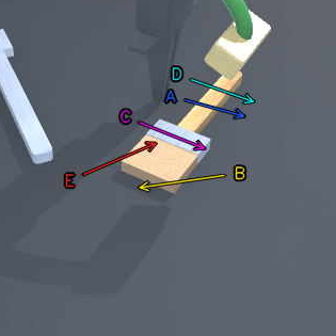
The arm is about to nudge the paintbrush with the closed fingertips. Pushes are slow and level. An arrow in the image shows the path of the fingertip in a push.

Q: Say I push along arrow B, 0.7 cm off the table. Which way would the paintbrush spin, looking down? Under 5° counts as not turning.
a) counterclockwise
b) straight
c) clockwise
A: c
